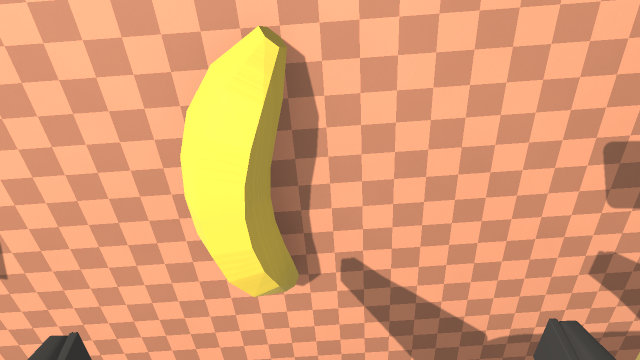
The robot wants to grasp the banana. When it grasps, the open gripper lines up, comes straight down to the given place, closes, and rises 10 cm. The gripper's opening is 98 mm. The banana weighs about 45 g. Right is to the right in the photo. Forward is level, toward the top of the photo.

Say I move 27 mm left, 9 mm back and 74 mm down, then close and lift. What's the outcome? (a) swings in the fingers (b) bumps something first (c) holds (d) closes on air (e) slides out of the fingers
c
